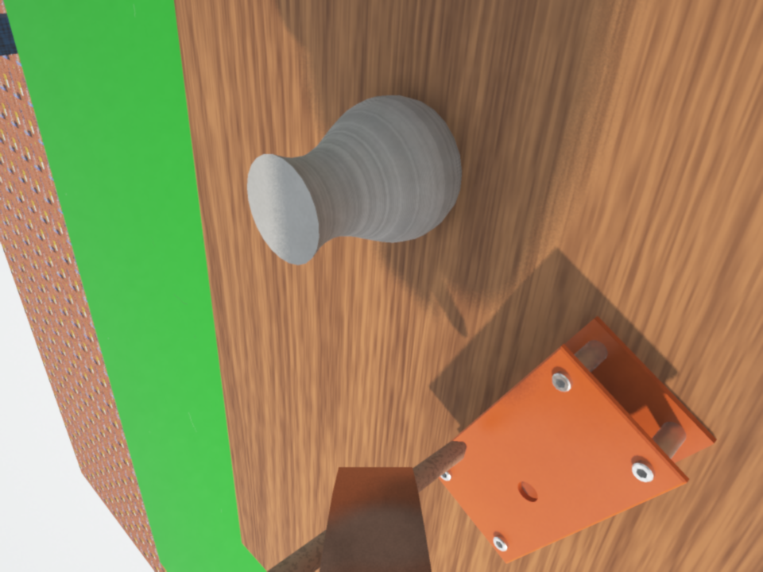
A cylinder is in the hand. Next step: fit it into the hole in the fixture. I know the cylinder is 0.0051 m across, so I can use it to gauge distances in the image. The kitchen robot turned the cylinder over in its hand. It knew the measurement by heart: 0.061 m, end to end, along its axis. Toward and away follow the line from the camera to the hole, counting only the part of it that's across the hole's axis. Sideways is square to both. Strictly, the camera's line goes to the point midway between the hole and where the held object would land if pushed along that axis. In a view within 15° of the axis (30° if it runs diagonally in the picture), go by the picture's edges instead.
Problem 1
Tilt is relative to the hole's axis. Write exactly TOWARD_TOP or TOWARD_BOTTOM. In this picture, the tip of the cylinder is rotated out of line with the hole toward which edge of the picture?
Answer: TOWARD_BOTTOM
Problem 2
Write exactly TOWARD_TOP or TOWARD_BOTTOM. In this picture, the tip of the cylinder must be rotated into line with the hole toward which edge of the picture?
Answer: TOWARD_TOP
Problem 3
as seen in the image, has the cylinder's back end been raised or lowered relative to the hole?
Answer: it's been raised.
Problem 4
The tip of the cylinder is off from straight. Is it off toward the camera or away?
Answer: away
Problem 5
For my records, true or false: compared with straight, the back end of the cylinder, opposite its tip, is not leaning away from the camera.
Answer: True
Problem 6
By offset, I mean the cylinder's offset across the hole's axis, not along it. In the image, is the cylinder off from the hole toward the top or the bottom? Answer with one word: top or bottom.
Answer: top
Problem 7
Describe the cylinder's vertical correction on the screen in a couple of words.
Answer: Move it down
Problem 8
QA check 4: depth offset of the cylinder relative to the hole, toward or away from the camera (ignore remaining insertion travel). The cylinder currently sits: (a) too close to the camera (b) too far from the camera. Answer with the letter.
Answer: b
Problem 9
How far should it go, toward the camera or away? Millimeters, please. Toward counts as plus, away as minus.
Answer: +0.8 mm
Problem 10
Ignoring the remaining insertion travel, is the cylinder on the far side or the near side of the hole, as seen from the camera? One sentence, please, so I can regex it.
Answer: It is on the far side.
